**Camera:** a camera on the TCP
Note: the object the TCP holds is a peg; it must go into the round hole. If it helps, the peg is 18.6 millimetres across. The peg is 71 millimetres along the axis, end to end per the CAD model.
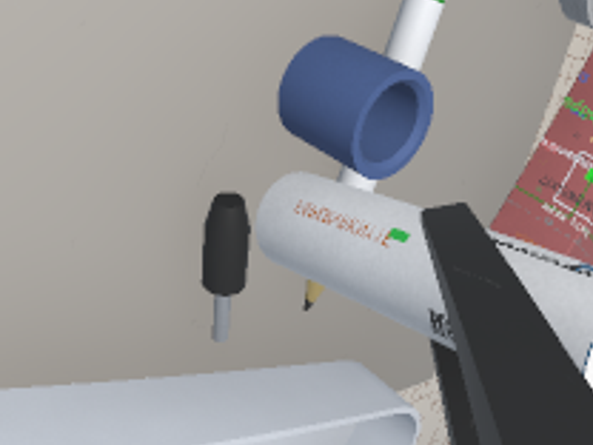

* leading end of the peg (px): (295, 219)
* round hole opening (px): (394, 126)
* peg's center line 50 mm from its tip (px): (501, 301)
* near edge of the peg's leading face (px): (260, 204)
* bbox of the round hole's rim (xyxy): [364, 85, 423, 165]
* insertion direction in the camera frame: [-0.58, -0.51, 0.63]
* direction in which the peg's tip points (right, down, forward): [-0.51, -0.30, 0.80]
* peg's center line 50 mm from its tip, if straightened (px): (499, 367)
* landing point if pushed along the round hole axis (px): (278, 207)
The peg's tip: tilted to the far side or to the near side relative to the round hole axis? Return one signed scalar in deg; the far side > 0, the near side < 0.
12.1
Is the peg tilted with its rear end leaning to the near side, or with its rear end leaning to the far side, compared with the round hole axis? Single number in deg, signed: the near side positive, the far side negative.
12.1
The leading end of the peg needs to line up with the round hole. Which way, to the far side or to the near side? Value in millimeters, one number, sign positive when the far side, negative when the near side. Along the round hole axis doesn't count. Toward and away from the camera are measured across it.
20.2
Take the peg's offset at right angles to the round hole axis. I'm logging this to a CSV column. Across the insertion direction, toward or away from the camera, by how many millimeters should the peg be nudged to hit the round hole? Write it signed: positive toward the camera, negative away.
-20.2
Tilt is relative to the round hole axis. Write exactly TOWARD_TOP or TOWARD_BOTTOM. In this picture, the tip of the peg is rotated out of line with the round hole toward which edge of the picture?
TOWARD_BOTTOM
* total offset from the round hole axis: 33.6 mm
